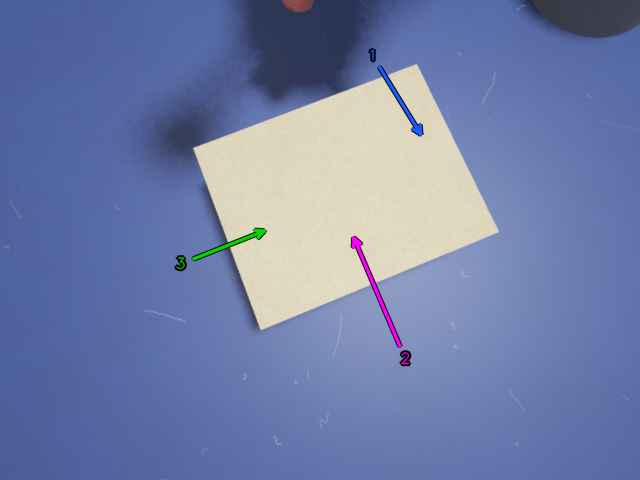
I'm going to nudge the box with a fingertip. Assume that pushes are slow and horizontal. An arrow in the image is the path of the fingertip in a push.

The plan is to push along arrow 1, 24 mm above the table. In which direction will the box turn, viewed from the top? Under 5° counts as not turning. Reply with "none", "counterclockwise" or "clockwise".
clockwise

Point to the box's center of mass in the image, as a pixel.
[340, 202]
